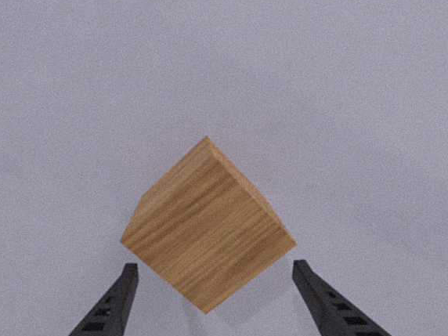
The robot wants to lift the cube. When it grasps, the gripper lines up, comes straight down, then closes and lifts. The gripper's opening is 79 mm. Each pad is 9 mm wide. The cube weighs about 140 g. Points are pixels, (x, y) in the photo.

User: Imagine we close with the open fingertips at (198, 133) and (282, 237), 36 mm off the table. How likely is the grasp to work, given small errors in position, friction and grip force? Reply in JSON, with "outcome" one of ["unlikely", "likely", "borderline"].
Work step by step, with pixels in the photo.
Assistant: Way in: clear.
The fingers overlap it by 26 mm from their tips.
Width at the pads: 61 mm
Once gripped, the pads press on it head-on.
Weight: about 140 g
Center of mass: (206, 215), 29 mm horizontally from the middle of where it's gripped
The pads can hold that.
Answer: {"outcome": "likely"}
